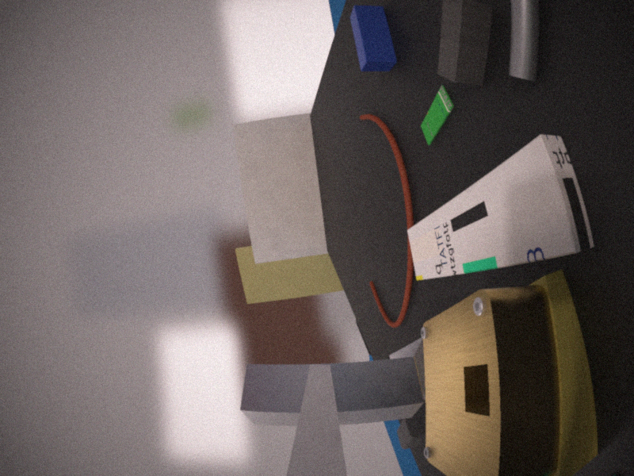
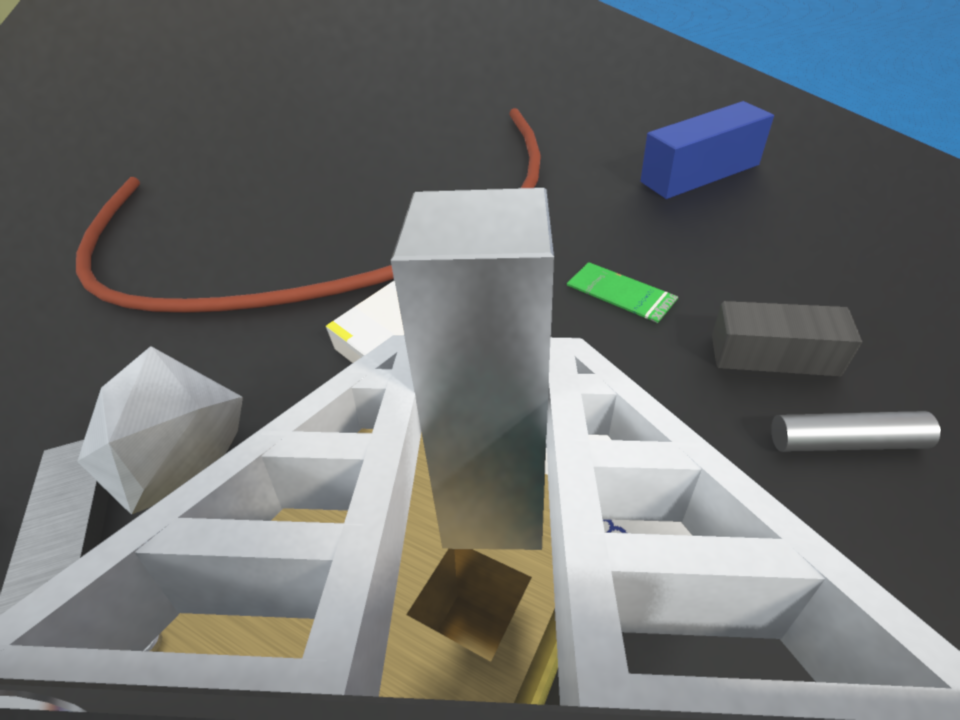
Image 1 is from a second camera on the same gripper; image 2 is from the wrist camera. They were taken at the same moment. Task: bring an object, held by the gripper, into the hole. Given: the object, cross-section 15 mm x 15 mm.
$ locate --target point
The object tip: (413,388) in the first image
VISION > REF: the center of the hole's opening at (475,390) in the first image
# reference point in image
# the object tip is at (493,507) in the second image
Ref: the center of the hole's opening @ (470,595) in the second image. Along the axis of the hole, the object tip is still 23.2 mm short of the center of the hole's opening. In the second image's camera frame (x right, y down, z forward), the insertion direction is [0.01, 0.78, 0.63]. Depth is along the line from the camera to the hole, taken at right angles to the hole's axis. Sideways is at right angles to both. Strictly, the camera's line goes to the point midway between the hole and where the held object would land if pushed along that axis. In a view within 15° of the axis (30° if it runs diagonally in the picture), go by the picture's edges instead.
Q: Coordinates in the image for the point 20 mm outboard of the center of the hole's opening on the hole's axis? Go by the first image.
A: (421,398)
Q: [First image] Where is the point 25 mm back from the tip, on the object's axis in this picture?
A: (331,396)
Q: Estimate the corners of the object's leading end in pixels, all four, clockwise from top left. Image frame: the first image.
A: (414,356), (424,402), (412,417), (404,376)
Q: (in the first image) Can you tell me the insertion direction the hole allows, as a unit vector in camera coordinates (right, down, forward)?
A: [1.00, 0.00, -0.02]
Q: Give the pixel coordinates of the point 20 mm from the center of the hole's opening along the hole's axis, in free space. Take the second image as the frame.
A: (468,532)
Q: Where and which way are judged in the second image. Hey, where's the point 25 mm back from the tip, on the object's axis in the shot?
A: (486,396)
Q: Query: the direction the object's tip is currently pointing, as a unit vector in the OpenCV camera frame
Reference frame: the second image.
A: [0.05, 0.76, 0.64]
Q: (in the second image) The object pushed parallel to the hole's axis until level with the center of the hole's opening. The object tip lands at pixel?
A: (492,583)
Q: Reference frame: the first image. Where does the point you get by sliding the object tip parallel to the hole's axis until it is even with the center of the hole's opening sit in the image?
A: (479,378)
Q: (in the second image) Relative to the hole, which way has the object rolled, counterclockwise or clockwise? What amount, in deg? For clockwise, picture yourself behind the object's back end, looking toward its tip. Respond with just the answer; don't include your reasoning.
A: 25.2° counterclockwise
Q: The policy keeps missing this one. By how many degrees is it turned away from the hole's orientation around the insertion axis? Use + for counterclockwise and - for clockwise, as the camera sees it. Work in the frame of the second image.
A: 25.2°
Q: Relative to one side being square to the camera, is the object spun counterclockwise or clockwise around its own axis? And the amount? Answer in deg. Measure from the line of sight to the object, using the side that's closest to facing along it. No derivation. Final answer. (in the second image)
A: 4.6° clockwise
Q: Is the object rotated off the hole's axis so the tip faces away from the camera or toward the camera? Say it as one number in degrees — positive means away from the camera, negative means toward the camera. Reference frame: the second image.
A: 1.5
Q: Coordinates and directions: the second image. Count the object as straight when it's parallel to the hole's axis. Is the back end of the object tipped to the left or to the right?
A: left
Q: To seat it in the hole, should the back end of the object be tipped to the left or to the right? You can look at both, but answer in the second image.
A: right
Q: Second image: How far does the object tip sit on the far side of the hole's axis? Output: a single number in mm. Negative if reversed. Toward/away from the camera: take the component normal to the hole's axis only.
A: 2
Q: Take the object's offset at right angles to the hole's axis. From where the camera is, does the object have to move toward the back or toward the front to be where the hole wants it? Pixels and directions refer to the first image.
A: back
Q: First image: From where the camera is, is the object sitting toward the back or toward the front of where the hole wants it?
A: front
